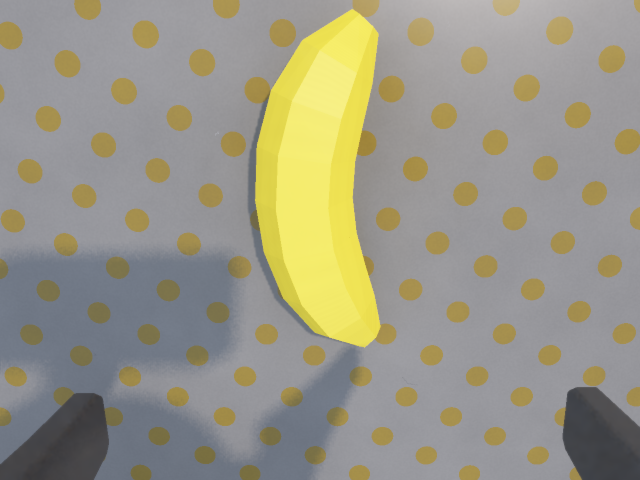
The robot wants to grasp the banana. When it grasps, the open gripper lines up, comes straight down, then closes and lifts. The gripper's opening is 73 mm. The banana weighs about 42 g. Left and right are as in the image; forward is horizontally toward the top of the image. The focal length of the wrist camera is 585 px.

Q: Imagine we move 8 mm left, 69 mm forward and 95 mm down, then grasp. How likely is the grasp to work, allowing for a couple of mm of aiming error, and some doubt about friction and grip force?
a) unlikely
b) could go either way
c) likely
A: a

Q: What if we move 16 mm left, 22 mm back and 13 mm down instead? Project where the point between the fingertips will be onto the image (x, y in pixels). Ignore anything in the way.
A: [250, 477]

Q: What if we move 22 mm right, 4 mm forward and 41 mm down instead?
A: [429, 296]

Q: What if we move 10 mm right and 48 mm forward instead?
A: [412, 107]
